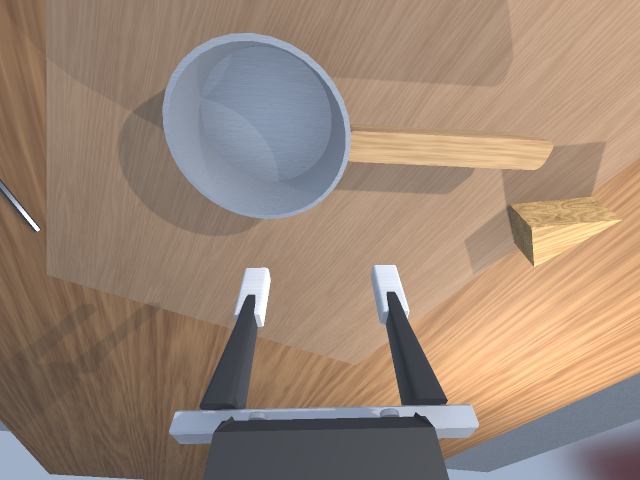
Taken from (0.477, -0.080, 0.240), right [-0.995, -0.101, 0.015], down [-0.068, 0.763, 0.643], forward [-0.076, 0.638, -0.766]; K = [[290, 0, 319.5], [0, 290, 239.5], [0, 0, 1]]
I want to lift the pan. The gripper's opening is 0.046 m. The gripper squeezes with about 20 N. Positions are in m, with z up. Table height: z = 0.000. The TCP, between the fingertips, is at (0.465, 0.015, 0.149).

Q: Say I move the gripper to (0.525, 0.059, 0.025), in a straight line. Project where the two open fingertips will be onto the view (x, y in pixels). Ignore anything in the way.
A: (217, 199) and (271, 198)

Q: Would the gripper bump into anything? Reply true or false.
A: true
